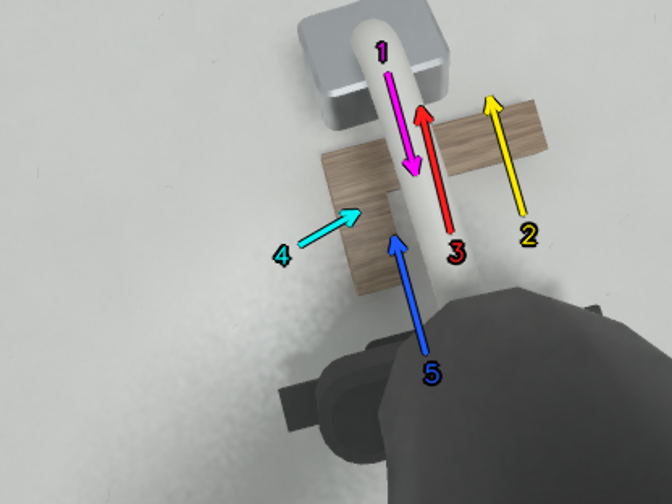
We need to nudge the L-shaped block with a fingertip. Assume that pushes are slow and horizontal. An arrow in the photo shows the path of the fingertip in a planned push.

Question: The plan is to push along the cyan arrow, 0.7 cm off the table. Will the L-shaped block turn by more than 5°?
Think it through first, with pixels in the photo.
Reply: The push goes from [300, 244] to [357, 212].
In the photo, it goes mostly right.
The center of mass is at [413, 180].
The push's line passes through the center of mass.
Pushing right, through the center of mass, slides it with almost no turn.
Answer: No
